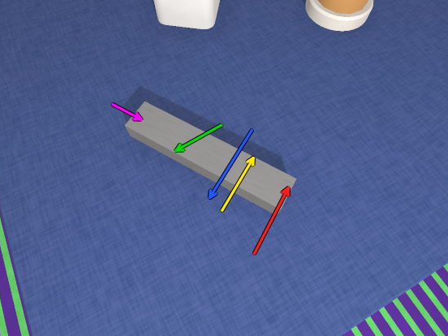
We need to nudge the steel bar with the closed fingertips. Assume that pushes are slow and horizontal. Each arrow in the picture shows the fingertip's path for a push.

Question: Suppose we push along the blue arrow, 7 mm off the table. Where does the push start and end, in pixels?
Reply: From [251, 130] to [209, 197]

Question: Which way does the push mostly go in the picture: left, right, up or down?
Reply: down

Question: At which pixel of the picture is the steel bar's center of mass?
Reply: [207, 155]

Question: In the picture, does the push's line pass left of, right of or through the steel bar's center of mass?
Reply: Right of it

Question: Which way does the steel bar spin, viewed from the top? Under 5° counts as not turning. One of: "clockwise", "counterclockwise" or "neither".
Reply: clockwise
